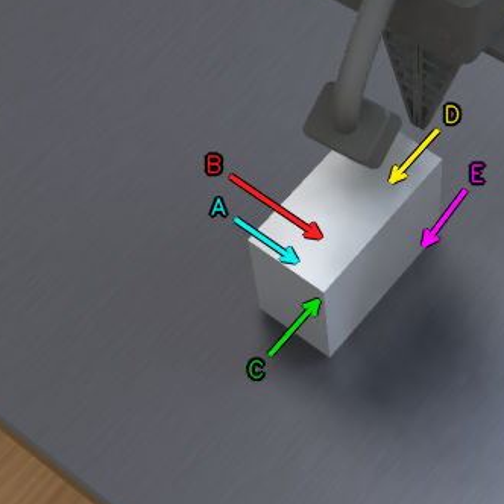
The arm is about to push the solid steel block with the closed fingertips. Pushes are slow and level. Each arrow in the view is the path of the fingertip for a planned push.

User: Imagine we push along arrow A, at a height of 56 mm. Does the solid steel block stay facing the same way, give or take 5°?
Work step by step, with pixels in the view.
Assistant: The push goes from (236, 219) to (295, 260).
In the view, it goes mostly right.
The center of mass is at (348, 235). Projected to the push's height, it's at (347, 220).
The push's line passes below the center of mass.
Pushing right, below the center of mass, turns it counterclockwise.
Answer: No.
